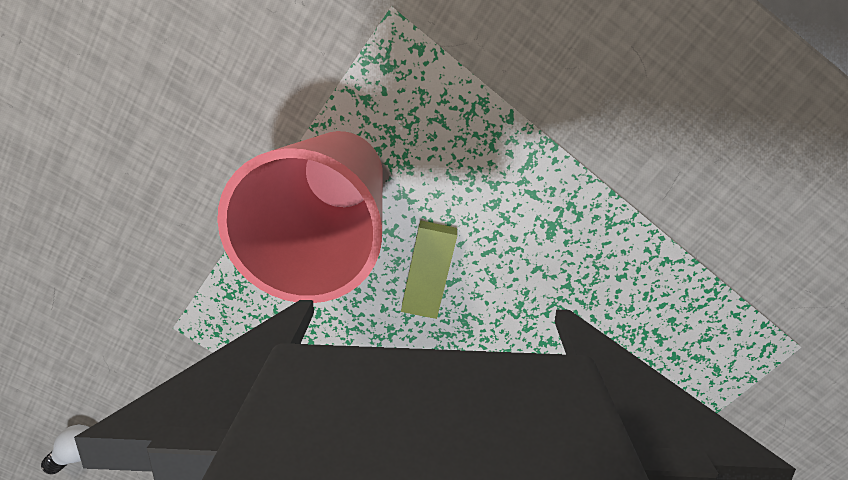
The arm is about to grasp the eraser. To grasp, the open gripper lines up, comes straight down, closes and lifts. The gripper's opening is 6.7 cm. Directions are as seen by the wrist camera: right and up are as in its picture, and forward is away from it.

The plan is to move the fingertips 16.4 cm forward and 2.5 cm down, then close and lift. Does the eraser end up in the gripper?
No.

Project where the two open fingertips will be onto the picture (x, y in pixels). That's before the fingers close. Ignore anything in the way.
(372, 312) and (485, 316)

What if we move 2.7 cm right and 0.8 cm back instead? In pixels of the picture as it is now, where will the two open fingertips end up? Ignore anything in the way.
(411, 309) and (668, 319)

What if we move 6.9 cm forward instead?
(349, 284) and (512, 290)

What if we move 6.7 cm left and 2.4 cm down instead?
(72, 391) and (311, 401)
